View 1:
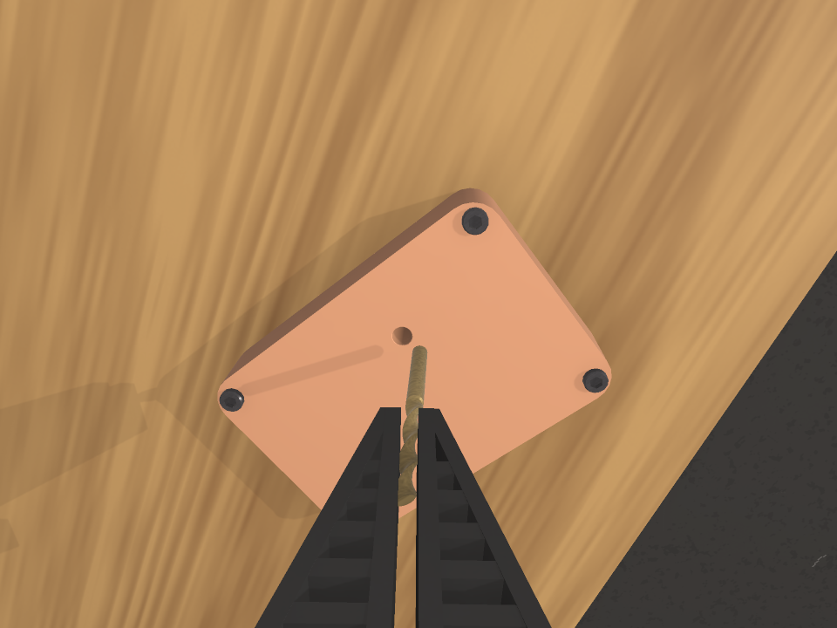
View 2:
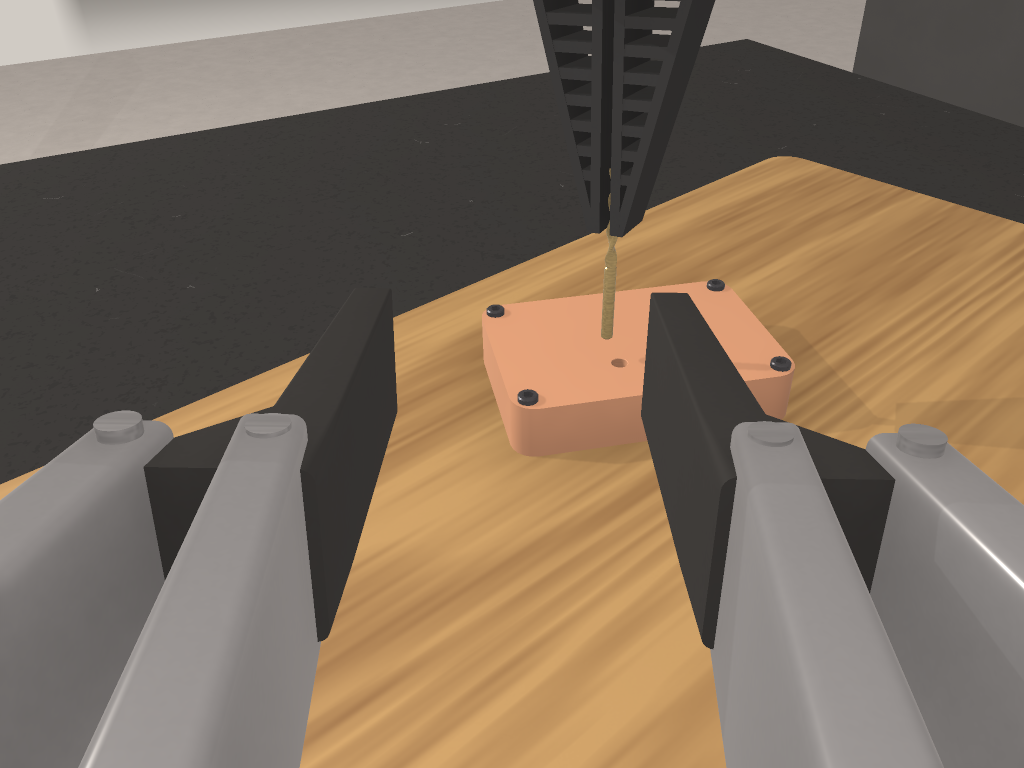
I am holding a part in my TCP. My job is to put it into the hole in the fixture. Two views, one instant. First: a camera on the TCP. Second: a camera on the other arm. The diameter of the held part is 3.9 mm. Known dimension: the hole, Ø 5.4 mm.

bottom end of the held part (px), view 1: x=419, y=351
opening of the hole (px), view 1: x=402, y=336
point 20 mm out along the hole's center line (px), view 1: x=396, y=371
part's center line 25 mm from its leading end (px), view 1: x=414, y=401
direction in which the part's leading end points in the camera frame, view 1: [0.04, -0.37, 0.93]
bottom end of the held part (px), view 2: x=606, y=336
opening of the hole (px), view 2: x=619, y=362
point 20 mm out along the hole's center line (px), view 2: x=622, y=310
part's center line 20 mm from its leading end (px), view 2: x=609, y=282
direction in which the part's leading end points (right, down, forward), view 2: [0.01, 0.82, 0.57]
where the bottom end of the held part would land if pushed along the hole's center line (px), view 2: x=605, y=358
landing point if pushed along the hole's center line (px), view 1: x=421, y=337
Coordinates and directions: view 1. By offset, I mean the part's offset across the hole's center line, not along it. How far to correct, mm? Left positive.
5.1 mm
